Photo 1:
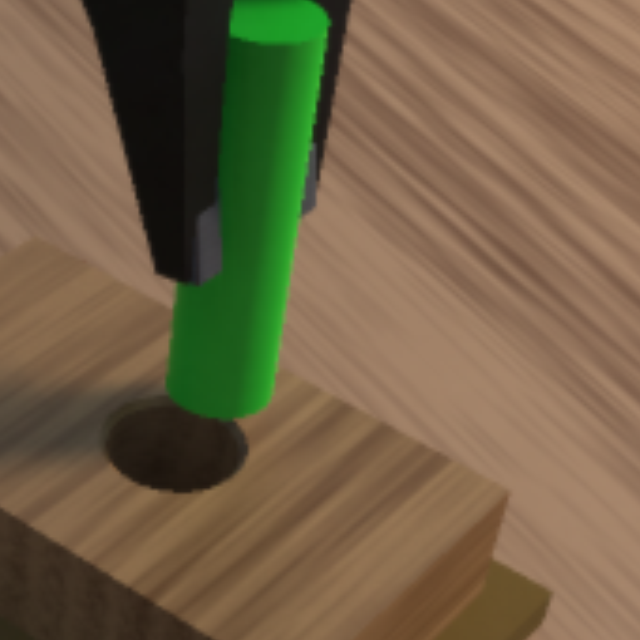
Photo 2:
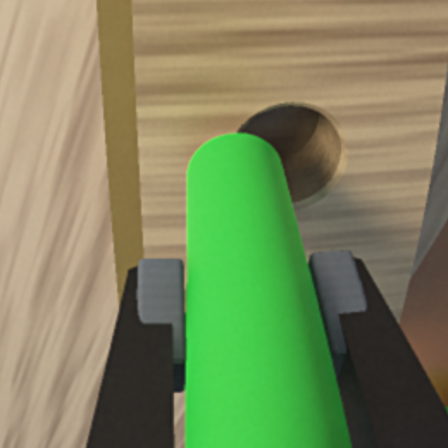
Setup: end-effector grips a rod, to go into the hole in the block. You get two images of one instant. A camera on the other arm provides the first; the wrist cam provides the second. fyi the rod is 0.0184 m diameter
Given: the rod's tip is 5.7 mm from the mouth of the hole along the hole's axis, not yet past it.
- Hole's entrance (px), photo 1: (173, 442)
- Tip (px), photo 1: (219, 386)
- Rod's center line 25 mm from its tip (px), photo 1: (235, 260)
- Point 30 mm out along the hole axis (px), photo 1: (191, 297)
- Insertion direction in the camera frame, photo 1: [-0.07, 0.70, 0.71]
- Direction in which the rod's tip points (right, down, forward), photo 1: [-0.07, 0.74, 0.67]
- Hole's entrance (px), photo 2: (288, 159)
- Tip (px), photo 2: (234, 175)
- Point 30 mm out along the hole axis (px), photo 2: (321, 247)
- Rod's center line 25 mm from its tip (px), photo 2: (245, 257)
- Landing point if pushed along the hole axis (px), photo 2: (231, 161)
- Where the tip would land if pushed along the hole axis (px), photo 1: (215, 412)

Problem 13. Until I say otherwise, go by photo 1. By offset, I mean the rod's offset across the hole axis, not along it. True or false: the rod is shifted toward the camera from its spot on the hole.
False

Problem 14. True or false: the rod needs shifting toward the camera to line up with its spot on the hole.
True

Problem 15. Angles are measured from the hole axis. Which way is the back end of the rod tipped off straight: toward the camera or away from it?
The back end is tipped away from the camera.

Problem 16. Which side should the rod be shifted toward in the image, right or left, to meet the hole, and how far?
Left, 6 mm

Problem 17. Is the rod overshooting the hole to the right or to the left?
right

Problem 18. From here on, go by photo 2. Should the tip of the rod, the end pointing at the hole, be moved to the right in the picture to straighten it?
No

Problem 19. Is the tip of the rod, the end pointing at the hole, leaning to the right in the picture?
Yes
